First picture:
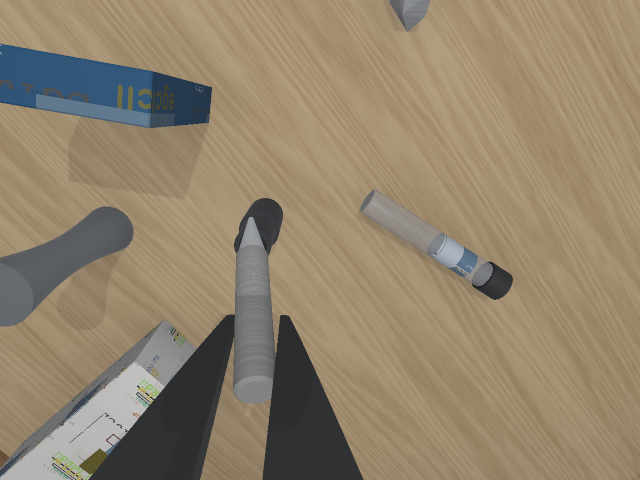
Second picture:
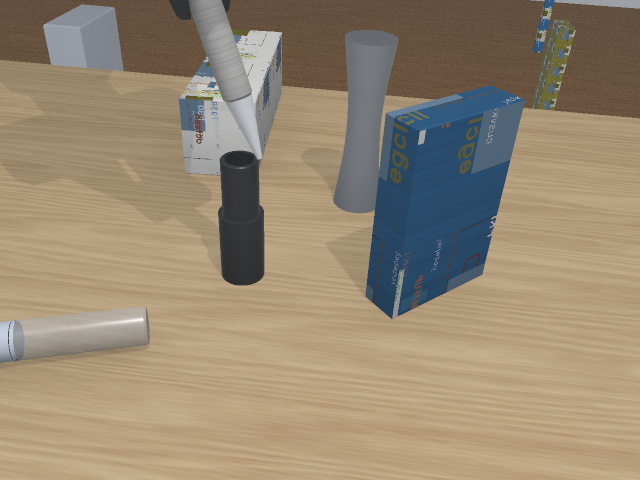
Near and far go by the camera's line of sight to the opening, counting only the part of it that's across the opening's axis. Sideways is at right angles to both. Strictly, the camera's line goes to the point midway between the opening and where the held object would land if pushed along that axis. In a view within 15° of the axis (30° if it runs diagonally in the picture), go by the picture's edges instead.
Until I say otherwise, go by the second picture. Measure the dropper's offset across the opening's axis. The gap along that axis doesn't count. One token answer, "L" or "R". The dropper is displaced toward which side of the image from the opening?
R
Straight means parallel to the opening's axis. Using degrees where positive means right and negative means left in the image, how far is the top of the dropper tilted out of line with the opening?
-18°
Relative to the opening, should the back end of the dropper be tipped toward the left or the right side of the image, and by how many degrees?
Toward the right side, 18 degrees
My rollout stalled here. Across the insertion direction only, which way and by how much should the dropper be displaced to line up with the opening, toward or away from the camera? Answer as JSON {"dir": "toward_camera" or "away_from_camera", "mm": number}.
{"dir": "away_from_camera", "mm": 11.7}
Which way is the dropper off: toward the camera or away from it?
Toward the camera, 11.7 mm.
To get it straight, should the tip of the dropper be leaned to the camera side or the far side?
Lean it 11° to the far side.
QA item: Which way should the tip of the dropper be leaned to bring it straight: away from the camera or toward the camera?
The tip should be leaned 11° away from the camera.
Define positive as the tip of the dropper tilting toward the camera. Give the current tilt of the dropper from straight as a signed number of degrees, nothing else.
11
